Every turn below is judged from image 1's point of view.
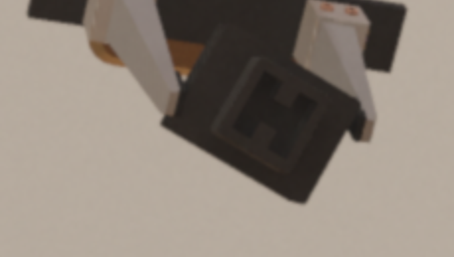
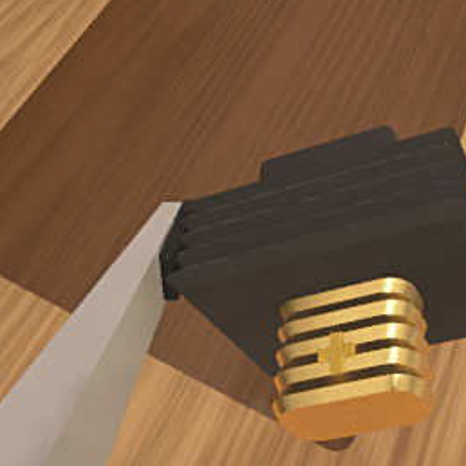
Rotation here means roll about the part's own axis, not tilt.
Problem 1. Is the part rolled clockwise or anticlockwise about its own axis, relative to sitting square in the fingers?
Clockwise
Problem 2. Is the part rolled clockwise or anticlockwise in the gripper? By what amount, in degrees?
21.8° clockwise
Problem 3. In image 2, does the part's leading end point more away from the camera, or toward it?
Away
